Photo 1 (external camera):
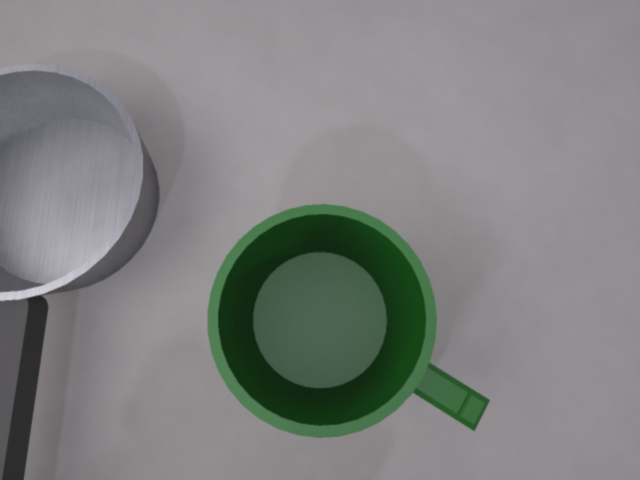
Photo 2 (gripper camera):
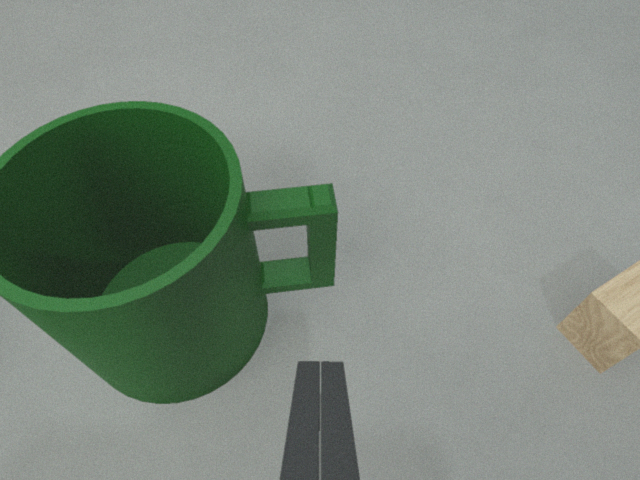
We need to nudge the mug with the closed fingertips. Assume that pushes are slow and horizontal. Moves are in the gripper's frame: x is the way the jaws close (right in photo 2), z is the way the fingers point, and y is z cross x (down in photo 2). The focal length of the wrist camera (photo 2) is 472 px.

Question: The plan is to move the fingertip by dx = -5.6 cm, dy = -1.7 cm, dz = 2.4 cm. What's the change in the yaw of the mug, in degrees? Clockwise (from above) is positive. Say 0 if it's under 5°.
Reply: 25

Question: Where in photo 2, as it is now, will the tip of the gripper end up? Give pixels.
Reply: [137, 287]

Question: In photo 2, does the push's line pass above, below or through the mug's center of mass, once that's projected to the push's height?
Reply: Below it

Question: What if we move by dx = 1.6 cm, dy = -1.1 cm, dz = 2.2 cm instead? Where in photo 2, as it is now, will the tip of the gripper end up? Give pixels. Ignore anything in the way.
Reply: [373, 307]

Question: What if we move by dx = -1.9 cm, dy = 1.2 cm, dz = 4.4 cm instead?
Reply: [270, 333]

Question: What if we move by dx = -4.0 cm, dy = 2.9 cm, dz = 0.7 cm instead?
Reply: [189, 442]

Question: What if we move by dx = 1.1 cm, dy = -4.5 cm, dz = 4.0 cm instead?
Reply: [355, 184]

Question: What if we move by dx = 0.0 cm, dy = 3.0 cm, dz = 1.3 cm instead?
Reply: [320, 434]

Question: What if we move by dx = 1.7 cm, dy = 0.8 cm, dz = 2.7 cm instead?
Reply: [371, 350]

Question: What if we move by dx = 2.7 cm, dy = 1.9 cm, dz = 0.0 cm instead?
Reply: [414, 437]

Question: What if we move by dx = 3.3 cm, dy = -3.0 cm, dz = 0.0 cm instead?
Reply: [451, 283]
